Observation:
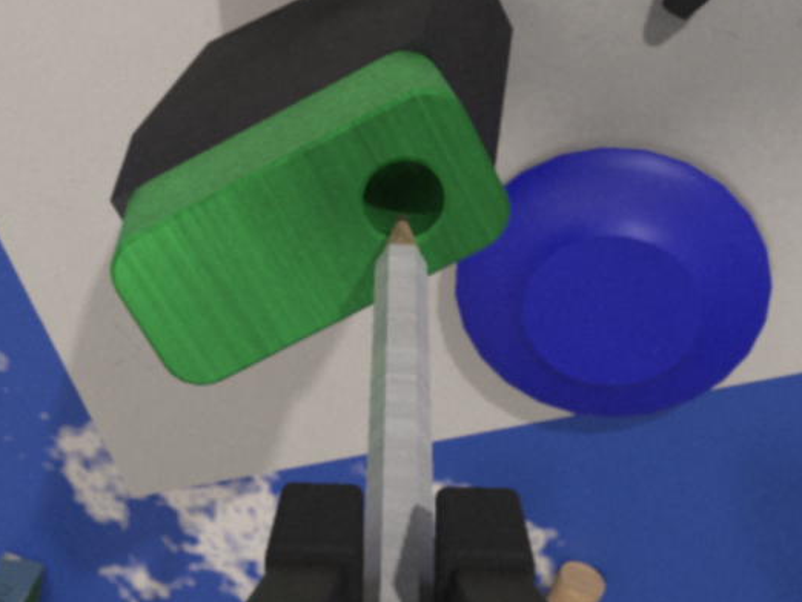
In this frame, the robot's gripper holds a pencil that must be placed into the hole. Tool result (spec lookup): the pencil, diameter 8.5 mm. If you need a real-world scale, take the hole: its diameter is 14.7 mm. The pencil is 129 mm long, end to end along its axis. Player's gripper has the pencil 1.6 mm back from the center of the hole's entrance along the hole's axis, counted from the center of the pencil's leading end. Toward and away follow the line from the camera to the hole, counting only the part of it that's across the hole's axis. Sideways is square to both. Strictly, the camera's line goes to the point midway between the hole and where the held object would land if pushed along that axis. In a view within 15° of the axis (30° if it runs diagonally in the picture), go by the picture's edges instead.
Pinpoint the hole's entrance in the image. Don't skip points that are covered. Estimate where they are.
[404, 201]

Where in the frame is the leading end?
[401, 215]

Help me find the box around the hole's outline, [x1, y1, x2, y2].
[362, 162, 445, 240]

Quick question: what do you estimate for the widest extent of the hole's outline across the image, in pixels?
83 px

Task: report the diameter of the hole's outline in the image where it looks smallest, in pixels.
77 px

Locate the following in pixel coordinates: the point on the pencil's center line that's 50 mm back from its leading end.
[400, 401]

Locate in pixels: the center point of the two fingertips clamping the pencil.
[398, 582]

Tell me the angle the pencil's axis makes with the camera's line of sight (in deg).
31°

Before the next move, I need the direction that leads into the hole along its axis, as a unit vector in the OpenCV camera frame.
[-0.05, -0.32, 0.95]

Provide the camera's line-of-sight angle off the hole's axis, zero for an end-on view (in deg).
20°

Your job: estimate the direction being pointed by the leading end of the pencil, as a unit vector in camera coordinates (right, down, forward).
[0.07, -0.51, 0.86]

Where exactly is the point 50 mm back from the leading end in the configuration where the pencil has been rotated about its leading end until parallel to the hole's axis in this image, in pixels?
[445, 338]

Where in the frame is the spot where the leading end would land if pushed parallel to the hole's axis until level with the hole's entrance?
[400, 212]

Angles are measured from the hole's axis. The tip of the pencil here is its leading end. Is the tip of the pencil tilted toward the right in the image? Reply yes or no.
yes

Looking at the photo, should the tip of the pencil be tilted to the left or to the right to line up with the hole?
To the left.

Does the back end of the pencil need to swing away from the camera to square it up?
No

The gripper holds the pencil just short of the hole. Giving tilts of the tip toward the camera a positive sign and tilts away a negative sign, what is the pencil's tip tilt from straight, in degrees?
+9°

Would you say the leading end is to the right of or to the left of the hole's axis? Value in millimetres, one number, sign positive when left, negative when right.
1.2

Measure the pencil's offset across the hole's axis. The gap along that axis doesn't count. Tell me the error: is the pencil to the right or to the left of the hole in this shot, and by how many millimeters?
To the left, 1.2 millimeters

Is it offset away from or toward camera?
Away

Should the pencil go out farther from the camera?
No
